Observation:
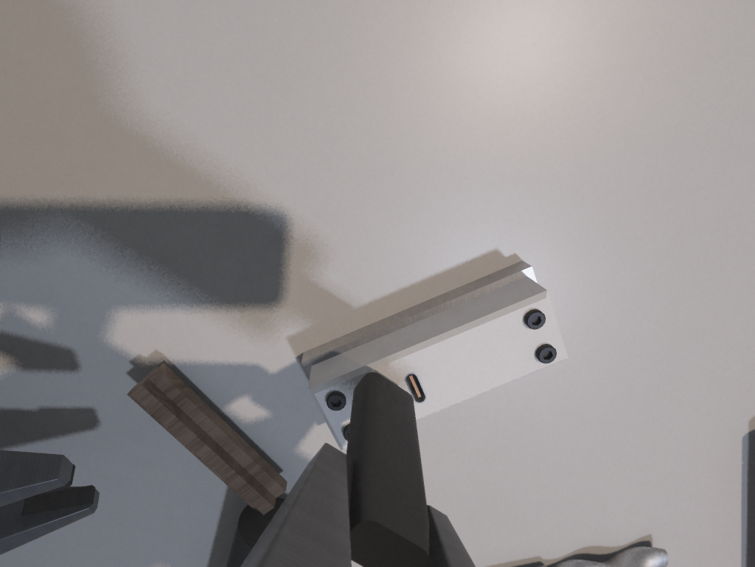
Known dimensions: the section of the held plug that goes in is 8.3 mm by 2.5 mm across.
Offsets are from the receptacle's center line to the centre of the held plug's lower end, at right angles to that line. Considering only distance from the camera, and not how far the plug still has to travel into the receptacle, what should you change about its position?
Move it farther from the camera
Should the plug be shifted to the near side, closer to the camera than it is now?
No
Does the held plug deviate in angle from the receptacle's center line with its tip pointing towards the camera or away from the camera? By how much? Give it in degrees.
away, 1°
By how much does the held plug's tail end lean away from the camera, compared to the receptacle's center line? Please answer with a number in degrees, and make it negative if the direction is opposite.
-1
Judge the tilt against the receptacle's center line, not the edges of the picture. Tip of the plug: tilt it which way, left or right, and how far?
4° to the left
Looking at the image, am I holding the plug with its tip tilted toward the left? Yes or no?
No
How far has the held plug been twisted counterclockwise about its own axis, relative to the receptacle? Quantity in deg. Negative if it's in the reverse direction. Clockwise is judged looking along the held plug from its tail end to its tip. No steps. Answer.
32
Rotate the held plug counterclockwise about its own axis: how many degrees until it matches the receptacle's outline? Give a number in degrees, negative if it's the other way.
-32
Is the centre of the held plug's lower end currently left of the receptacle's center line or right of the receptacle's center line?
left
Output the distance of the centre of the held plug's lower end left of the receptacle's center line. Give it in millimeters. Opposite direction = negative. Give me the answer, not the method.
7.3
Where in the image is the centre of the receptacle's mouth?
(415, 388)
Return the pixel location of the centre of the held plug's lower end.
(383, 380)
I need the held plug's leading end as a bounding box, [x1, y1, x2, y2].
[368, 369, 398, 391]
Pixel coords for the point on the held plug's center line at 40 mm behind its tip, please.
(384, 508)
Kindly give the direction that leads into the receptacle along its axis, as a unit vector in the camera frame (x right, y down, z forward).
[-0.07, -0.29, 0.95]
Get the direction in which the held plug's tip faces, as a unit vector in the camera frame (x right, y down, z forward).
[0.01, -0.28, 0.96]
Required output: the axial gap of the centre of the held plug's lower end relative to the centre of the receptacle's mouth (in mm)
3.3 mm
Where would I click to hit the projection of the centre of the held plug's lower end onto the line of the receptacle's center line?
(417, 395)
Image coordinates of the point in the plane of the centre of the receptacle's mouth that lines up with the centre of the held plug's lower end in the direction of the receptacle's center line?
(382, 373)
